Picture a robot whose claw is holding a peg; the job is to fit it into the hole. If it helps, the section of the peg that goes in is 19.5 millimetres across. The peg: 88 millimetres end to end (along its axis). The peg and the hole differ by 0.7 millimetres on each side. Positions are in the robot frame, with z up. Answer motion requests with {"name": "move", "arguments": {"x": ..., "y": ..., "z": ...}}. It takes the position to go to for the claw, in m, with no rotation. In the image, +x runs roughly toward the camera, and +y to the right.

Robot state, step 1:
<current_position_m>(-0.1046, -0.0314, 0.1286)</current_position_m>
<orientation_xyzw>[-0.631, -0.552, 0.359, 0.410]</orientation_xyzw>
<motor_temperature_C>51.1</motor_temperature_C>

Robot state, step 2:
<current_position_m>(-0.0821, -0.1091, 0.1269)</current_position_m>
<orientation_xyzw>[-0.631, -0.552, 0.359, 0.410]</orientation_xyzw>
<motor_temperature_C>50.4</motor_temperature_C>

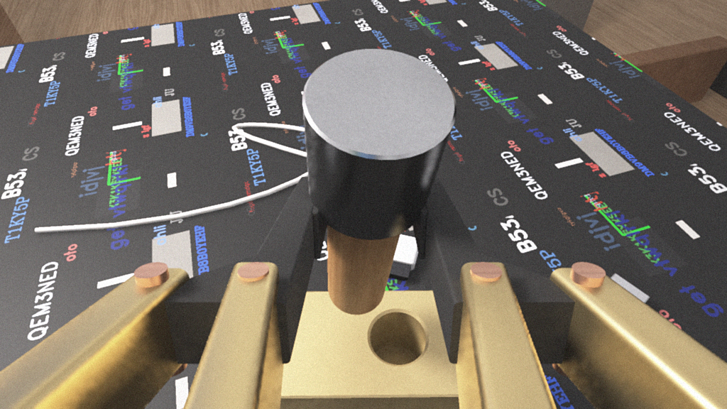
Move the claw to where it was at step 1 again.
{"name": "move", "arguments": {"x": -0.1046, "y": -0.0314, "z": 0.1286}}

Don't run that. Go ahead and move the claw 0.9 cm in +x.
{"name": "move", "arguments": {"x": -0.0731, "y": -0.1091, "z": 0.1269}}

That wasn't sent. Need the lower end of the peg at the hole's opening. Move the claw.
{"name": "move", "arguments": {"x": -0.0733, "y": -0.0951, "z": 0.1043}}
